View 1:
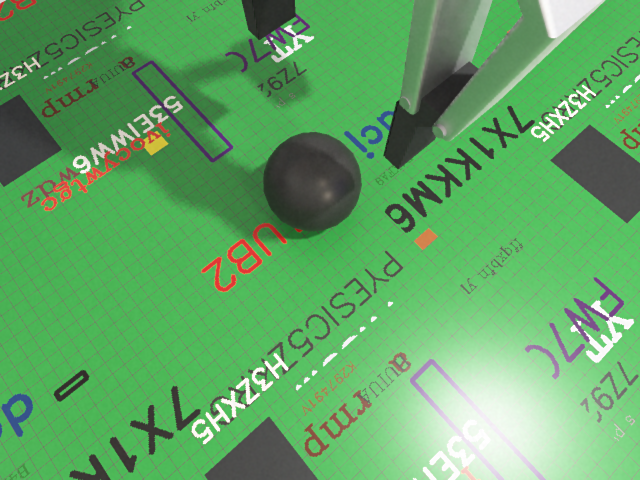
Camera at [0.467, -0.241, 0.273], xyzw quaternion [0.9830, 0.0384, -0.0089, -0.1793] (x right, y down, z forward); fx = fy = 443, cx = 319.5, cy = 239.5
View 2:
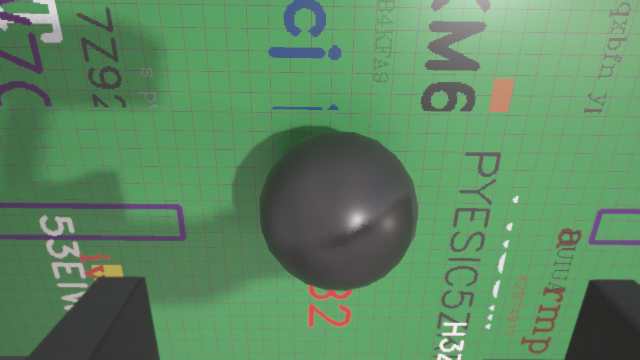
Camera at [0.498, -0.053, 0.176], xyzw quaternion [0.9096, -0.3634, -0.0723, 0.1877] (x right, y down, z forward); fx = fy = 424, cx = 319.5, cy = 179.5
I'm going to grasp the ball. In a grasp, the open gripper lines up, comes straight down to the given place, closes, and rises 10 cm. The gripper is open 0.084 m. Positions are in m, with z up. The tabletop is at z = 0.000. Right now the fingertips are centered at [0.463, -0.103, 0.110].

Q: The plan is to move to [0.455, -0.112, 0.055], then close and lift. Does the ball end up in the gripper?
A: No

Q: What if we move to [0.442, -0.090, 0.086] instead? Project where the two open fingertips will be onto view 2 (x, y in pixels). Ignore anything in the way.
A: [95, 276] and [423, 278]

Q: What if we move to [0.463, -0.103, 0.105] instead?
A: [162, 306] and [560, 308]

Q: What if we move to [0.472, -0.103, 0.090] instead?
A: [208, 242] and [561, 244]
